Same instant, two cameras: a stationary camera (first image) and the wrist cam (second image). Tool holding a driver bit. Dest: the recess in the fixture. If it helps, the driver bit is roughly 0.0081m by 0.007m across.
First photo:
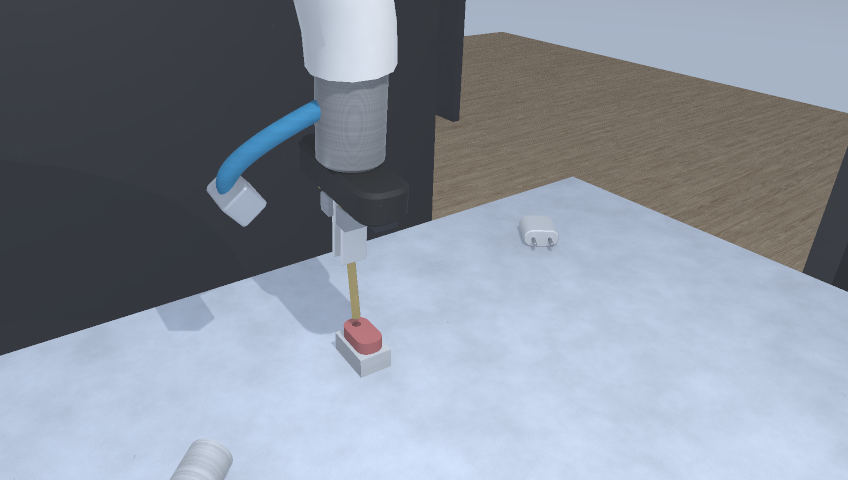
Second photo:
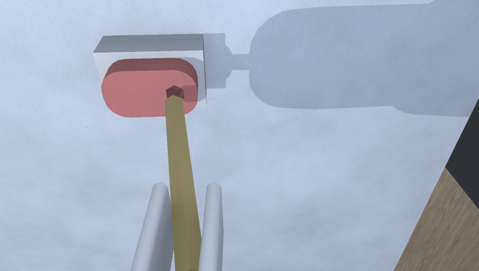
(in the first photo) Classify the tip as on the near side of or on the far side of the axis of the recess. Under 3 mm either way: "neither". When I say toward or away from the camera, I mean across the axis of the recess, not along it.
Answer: neither

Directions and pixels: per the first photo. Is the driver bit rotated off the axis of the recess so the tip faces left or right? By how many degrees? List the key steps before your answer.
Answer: Tip at [356, 317]
50 mm back along its center line: [351, 264]
If it were straight, that would be at [355, 267]
The difference has a component of 3.7 px left
At about 1.23 px/mm, that's 3.7 / 1.23 = 3.0 mm
Its tail end leans asin(3.0 / 50) = 3° that way, so its tip points right
Answer: right, 3 degrees
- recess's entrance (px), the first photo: [356, 324]
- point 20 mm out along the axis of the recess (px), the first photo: [355, 304]
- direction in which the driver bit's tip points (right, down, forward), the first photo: [0.04, 0.93, 0.38]
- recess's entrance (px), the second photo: [175, 93]
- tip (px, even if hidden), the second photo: [173, 102]
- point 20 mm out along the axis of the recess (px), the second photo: [171, 122]
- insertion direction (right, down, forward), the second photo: [-0.08, -0.63, 0.77]
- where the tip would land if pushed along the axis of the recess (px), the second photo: [175, 93]
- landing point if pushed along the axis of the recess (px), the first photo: [356, 324]
